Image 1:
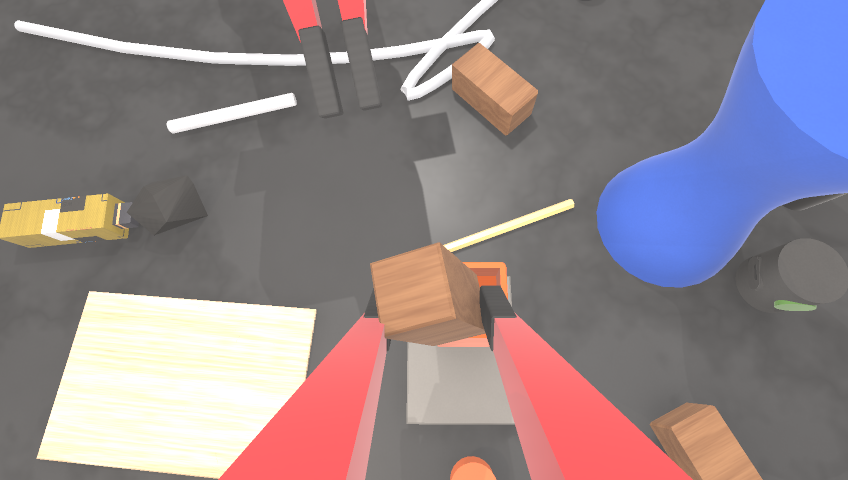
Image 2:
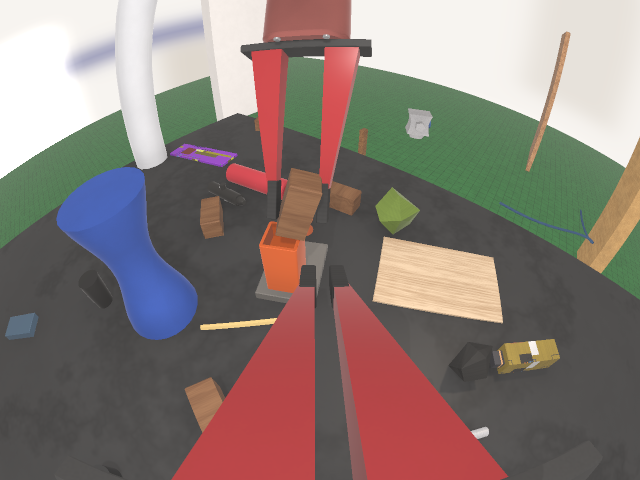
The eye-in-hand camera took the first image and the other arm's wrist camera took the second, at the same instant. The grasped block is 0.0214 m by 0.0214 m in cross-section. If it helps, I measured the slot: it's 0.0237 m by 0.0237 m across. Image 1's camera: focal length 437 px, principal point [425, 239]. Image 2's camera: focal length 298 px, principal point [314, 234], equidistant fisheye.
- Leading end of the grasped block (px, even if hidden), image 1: [456, 310]
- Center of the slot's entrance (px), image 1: [469, 298]
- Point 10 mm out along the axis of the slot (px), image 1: [471, 294]
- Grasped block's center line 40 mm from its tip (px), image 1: [418, 292]
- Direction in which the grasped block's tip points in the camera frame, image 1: [0.33, 0.27, 0.90]
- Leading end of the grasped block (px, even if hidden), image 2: [290, 228]
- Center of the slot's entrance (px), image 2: [282, 235]
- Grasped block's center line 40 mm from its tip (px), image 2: [303, 187]
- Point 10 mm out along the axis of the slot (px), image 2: [281, 225]
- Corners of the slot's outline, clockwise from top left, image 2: [271, 223], [301, 226], [293, 248], [262, 244]
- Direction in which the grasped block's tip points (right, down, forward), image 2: [-0.28, 0.67, 0.69]
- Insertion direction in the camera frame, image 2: [0.01, 0.73, 0.69]
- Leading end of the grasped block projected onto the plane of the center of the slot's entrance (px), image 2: [290, 231]
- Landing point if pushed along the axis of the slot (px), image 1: [455, 311]
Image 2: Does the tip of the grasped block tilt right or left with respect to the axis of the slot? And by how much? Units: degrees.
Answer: Left, 16°
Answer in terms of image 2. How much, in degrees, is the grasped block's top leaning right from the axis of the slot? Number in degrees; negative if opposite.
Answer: 16
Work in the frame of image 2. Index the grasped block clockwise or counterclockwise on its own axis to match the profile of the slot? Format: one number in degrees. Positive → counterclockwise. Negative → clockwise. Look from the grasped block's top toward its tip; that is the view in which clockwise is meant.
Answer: -11
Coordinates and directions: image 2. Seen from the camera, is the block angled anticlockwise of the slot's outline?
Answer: Yes
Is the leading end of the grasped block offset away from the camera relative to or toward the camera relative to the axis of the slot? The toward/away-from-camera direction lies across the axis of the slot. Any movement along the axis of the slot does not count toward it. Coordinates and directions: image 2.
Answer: Away
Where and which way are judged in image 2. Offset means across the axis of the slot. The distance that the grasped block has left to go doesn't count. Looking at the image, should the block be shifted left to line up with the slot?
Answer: Yes
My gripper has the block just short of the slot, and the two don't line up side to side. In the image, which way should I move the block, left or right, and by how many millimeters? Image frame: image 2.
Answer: Left, 6.6 mm
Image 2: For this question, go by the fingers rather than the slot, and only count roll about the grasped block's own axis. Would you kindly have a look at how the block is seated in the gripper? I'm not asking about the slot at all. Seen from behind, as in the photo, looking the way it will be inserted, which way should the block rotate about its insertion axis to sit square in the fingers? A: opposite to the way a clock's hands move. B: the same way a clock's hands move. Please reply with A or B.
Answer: B
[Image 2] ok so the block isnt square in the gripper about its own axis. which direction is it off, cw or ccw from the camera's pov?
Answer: ccw
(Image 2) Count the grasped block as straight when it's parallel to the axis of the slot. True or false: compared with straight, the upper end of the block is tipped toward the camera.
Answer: True
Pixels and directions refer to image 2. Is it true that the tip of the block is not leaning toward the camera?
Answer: Yes
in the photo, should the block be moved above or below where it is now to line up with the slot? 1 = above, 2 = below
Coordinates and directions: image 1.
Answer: 1
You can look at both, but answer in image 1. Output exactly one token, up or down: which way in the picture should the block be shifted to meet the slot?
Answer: up
